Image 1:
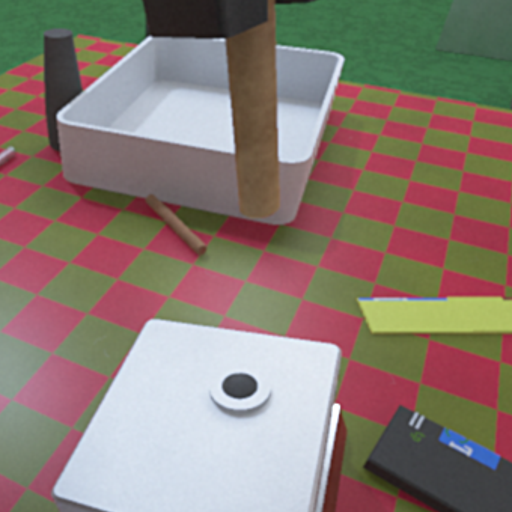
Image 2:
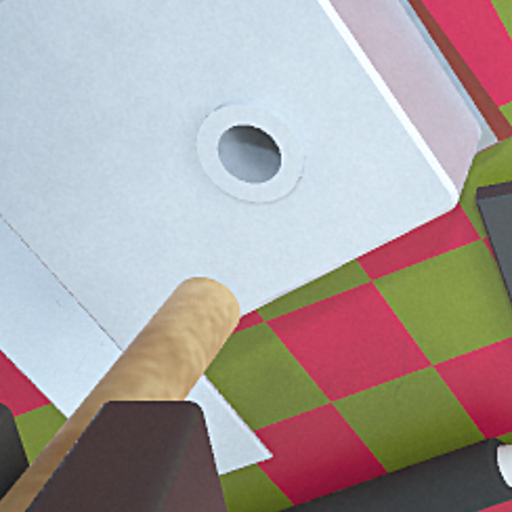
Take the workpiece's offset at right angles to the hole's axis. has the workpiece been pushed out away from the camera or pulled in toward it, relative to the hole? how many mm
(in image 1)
pushed out away from the camera, 6 mm
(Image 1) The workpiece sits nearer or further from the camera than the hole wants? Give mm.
Further, 6 mm.
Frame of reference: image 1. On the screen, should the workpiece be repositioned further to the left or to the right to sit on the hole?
It should be repositioned further to the left.
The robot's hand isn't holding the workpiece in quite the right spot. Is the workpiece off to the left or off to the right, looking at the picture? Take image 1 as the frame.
It's off to the right.
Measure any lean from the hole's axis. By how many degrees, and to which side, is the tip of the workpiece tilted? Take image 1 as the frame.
3° to the right
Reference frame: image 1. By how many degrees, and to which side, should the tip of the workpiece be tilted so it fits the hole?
3° to the left
